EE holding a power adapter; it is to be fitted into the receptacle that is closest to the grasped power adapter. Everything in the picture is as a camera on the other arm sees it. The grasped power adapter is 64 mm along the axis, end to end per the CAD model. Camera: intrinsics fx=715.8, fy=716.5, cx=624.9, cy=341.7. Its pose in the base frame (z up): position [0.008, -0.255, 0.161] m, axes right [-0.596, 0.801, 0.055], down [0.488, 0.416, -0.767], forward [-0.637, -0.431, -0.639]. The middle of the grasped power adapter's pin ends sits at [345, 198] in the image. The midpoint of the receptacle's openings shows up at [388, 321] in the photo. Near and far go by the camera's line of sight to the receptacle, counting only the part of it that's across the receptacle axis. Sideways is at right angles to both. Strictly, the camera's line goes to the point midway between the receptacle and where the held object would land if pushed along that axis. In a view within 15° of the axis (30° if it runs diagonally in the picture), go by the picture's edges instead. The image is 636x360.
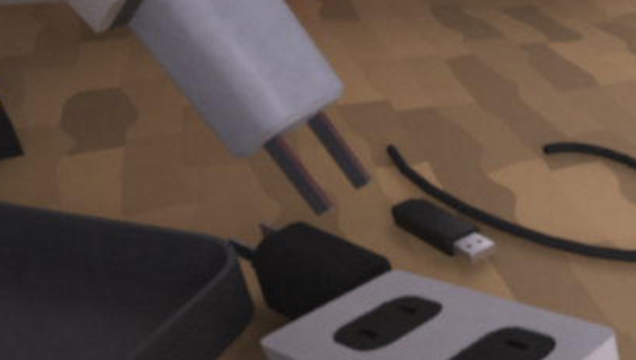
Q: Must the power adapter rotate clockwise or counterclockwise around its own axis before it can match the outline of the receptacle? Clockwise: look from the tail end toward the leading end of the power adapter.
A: Clockwise

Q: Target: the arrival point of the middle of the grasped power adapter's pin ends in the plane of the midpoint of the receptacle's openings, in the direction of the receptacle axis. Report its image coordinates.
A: [387, 315]

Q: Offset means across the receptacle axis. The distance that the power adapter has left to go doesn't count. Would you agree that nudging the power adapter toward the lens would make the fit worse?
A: No

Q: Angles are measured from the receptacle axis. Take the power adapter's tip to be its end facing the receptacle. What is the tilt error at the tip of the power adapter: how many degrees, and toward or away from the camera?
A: 13.1° toward the camera

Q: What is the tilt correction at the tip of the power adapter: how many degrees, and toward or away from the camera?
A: 13.1° away from the camera

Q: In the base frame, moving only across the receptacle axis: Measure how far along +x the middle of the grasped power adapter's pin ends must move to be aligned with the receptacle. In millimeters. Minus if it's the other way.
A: 1.8

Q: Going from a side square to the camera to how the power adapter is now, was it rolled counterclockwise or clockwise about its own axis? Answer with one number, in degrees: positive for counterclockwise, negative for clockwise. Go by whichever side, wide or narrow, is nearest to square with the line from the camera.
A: 31.5

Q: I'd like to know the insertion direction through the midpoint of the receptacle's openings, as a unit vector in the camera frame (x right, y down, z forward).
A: [0.13, 0.84, 0.52]

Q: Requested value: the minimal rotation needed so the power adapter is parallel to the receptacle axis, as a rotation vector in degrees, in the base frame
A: [-20, -9, -2]

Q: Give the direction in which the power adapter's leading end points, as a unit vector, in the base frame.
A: [-0.17, 0.54, -0.82]

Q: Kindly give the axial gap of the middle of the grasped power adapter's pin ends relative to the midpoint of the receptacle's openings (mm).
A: 32.1

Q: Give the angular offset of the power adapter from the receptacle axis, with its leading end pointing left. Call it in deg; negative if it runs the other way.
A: -17.8

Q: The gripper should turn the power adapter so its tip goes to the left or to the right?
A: So the tip goes to the left.

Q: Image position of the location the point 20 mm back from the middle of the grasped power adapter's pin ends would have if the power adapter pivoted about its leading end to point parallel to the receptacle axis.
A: [315, 112]

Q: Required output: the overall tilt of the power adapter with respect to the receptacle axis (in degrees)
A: 21.9
